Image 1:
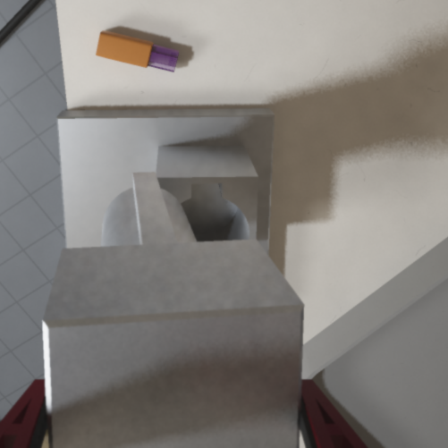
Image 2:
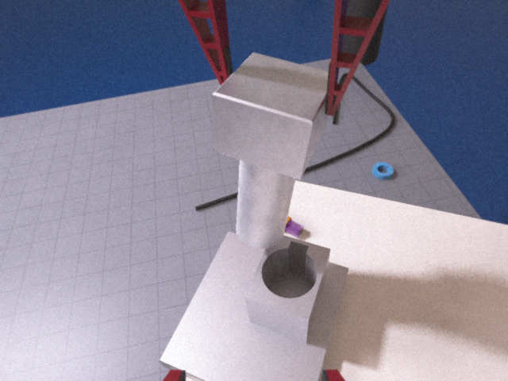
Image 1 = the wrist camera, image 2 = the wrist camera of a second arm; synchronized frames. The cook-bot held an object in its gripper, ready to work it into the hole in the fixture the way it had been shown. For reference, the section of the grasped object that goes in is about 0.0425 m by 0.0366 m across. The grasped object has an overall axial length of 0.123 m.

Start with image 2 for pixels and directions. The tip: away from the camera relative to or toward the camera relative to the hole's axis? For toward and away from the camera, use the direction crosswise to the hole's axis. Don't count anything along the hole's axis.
away
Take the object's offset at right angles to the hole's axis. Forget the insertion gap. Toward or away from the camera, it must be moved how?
Toward the camera
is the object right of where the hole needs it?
no
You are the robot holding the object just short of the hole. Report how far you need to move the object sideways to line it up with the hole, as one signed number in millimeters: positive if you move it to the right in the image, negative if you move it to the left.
+19.9 mm
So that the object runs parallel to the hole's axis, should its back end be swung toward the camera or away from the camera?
toward
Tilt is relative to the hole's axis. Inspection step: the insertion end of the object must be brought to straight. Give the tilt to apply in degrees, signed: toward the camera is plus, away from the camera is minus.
-3.3°
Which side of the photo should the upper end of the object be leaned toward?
The left.
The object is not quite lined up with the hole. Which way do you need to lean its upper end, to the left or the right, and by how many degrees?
To the left, 8.4°
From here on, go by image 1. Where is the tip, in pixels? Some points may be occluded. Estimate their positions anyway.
x=144, y=225
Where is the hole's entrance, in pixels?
x=206, y=235
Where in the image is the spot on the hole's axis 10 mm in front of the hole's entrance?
x=207, y=245
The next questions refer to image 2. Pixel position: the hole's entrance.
x=289, y=271
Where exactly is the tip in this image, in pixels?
x=260, y=229
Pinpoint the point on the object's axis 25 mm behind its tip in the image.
x=263, y=207
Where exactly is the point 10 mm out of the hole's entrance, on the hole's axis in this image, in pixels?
x=289, y=265
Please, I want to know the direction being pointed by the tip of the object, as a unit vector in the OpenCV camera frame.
[-0.07, 0.69, 0.72]
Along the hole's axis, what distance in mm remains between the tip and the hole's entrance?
20.9 mm
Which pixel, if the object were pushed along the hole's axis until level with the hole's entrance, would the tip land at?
x=261, y=244
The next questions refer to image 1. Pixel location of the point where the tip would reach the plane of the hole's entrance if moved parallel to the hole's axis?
x=147, y=205
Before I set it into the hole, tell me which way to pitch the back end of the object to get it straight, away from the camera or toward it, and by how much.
Away from the camera by 6.3°
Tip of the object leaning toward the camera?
No
